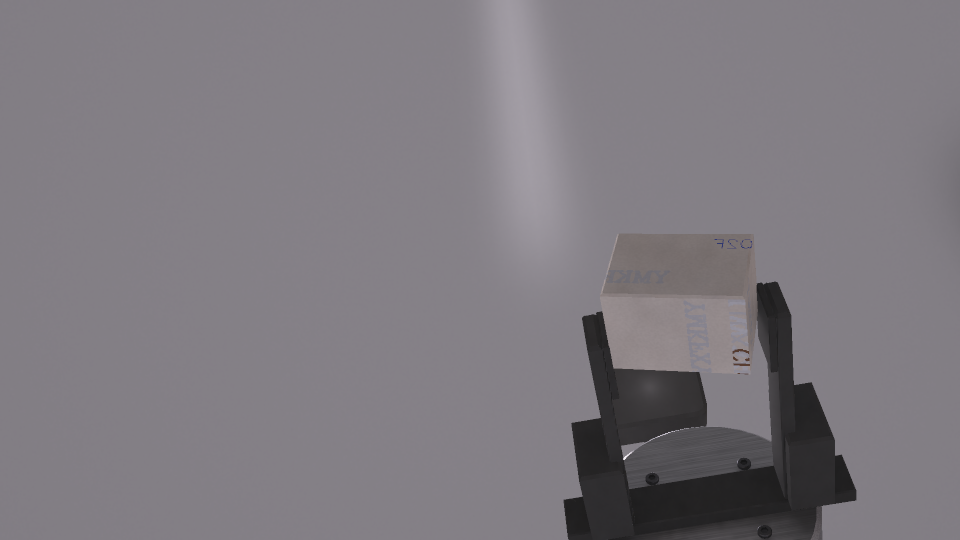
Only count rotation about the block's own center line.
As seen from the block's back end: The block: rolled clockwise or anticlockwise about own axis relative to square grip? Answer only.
anticlockwise

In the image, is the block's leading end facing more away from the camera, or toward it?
toward
